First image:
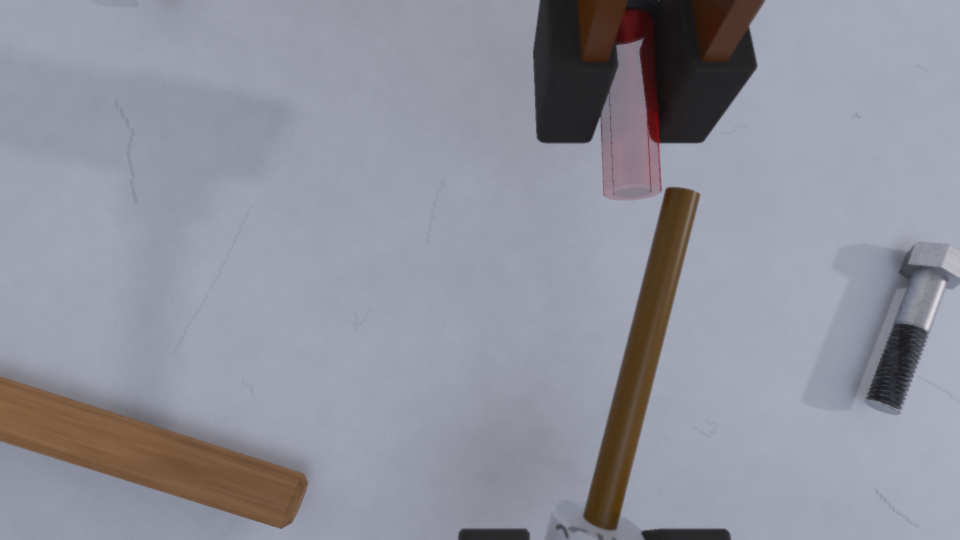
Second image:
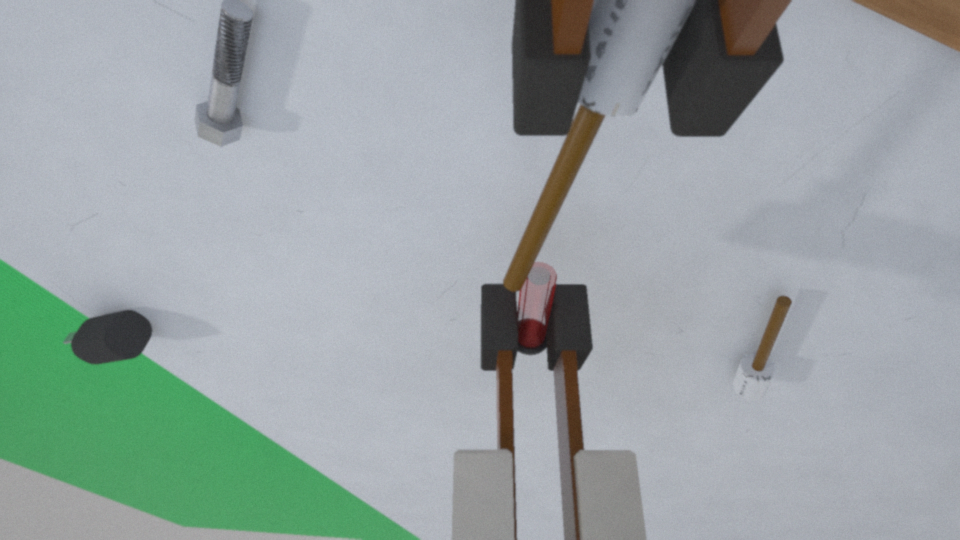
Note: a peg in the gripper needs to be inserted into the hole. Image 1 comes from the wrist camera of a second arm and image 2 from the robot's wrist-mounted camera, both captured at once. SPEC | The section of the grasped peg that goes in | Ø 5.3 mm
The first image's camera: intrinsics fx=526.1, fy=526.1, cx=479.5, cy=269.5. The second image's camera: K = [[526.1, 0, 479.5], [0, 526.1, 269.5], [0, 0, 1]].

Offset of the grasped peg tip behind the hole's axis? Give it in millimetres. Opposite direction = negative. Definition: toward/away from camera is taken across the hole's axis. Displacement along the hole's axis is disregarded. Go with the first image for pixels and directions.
-0.7
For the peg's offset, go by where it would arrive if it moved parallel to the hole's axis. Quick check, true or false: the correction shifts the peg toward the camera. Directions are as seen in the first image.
False
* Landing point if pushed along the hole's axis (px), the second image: (512, 285)
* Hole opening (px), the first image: (632, 192)
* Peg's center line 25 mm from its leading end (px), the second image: (547, 209)
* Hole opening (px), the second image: (539, 275)
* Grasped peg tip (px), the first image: (682, 192)
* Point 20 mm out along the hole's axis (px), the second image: (547, 223)
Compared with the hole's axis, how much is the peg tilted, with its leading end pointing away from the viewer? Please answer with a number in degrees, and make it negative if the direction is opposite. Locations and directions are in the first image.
-1
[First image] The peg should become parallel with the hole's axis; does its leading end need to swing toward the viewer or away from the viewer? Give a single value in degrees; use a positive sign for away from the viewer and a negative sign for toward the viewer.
1
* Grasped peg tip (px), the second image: (512, 283)
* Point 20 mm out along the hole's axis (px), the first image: (637, 315)
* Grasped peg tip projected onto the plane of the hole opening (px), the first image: (682, 186)
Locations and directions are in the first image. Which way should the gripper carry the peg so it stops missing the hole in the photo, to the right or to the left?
It should carry it to the left.
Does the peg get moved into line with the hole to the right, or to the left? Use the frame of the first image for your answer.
left
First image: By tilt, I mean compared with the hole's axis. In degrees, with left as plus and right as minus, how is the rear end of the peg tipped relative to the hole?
+16°
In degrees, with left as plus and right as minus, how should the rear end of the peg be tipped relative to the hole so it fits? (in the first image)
-16°
